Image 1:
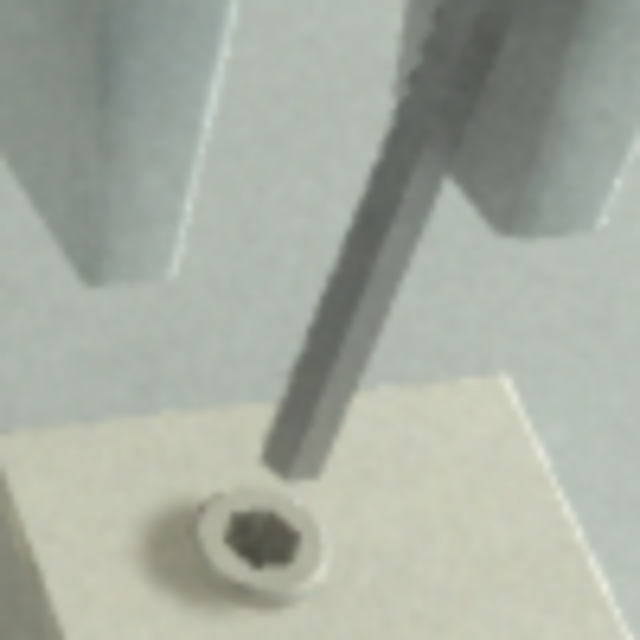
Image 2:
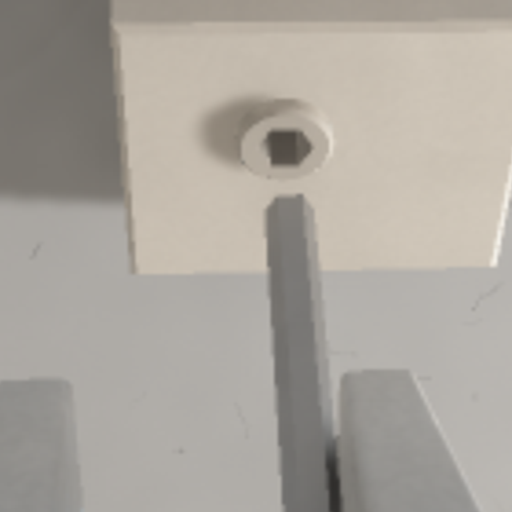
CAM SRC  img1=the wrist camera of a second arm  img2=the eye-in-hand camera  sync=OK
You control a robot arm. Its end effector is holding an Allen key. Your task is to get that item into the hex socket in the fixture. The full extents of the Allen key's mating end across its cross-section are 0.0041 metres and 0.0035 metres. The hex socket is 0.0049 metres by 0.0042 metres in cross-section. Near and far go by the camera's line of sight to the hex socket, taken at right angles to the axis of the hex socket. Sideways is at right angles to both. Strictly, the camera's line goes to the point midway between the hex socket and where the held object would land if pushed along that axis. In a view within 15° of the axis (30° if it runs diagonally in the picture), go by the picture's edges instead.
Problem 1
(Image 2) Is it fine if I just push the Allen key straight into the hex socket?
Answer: Yes. It's lined up and straight, so guide it straight in.
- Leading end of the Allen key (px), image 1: (291, 460)
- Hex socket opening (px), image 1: (262, 538)
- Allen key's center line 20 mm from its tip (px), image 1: (386, 227)
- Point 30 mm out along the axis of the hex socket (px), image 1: (403, 198)
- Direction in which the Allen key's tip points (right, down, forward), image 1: [-0.06, 0.60, 0.80]
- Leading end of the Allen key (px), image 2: (289, 208)
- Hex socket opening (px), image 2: (285, 148)
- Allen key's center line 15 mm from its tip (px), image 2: (300, 350)
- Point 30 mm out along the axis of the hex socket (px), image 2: (307, 437)
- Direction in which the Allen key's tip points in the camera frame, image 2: [-0.07, -0.75, 0.66]
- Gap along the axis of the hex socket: 7.3 mm
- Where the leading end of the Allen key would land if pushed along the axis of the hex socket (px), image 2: (284, 146)
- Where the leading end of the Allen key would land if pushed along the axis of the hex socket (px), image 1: (259, 535)
